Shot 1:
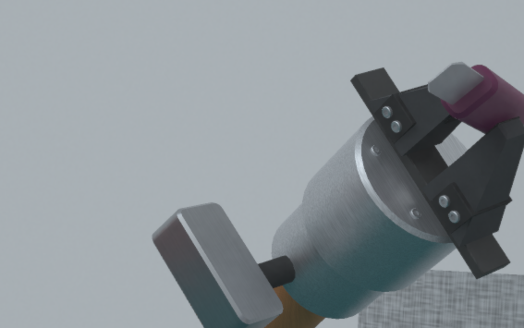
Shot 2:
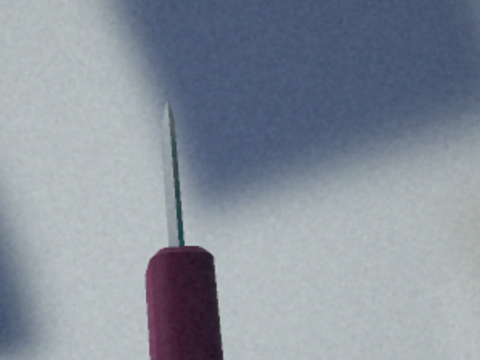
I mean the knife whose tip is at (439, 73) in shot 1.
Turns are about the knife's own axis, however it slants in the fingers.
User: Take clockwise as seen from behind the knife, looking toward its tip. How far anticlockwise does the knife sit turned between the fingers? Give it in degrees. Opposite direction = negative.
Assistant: -5
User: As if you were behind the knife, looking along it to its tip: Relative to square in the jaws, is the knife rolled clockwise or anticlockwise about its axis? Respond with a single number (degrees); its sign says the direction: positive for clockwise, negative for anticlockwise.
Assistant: +5
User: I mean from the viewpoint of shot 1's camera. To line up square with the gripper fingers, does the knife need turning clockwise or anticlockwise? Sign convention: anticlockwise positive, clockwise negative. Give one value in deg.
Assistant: -5
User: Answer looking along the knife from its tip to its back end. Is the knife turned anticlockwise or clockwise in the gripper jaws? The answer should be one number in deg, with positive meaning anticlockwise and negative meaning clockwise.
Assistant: +5
